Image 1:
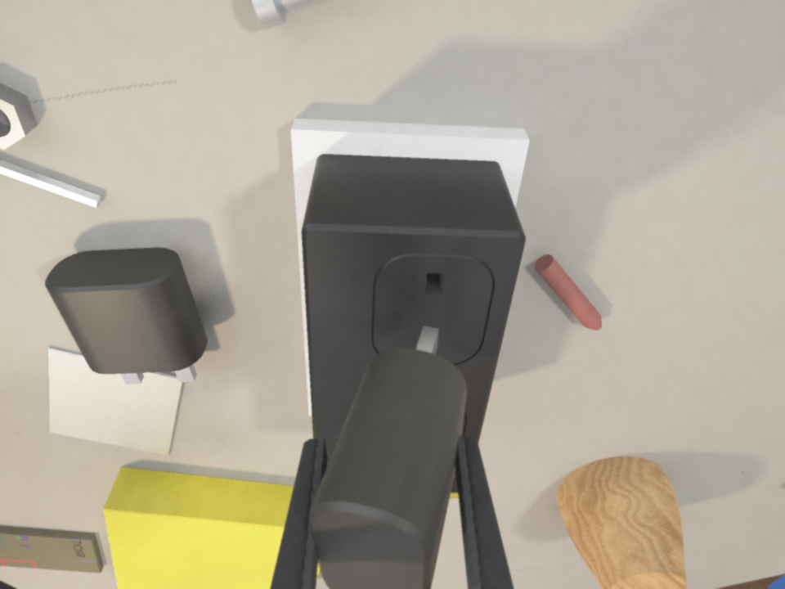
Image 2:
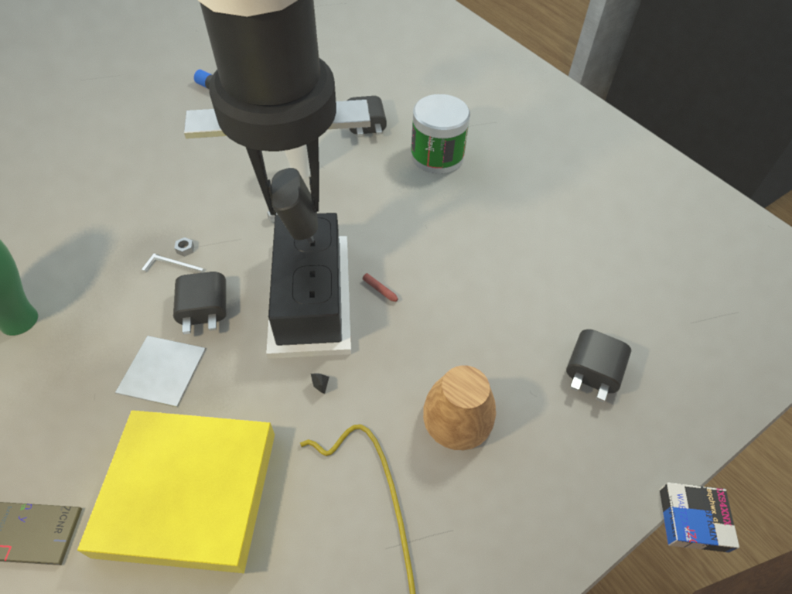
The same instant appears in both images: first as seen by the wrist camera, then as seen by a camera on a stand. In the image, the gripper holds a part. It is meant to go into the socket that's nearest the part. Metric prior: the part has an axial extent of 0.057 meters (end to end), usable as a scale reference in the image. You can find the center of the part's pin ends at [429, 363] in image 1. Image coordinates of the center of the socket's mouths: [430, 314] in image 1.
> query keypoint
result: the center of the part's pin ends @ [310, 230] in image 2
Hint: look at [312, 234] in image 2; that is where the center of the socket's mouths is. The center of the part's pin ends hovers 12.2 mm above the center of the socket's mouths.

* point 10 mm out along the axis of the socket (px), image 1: [433, 338]
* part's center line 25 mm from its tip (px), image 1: [407, 437]
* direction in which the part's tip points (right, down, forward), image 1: [0.26, -0.64, 0.73]
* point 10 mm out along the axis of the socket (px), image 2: [311, 226]
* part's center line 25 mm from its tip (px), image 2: [300, 213]
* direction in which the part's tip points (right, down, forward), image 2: [0.24, 0.51, 0.83]
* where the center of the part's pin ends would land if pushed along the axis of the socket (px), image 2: [312, 240]
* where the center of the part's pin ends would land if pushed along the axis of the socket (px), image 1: [426, 333]
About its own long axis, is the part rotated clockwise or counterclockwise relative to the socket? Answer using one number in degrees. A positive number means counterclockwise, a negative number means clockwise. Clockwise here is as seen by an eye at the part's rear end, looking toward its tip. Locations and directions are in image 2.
+3
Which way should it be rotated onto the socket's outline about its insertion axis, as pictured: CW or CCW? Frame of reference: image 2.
CW
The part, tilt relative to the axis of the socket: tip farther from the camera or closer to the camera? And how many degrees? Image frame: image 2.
2° farther
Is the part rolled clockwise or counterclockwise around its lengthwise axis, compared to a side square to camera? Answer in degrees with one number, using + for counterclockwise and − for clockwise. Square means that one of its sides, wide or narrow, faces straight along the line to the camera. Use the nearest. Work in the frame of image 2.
-20
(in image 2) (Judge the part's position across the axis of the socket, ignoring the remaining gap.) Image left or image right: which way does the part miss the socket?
Image left
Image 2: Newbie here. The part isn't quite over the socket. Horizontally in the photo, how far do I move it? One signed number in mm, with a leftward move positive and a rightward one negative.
-1.3 mm
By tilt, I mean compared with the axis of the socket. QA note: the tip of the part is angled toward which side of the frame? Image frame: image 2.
Right
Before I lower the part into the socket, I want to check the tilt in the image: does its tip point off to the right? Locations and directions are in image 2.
Yes
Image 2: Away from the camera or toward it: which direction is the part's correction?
Away from the camera.
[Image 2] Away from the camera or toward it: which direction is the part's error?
Toward the camera.
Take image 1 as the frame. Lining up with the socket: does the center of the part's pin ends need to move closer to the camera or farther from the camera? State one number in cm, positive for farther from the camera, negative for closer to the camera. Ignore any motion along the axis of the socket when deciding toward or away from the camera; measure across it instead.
-0.70
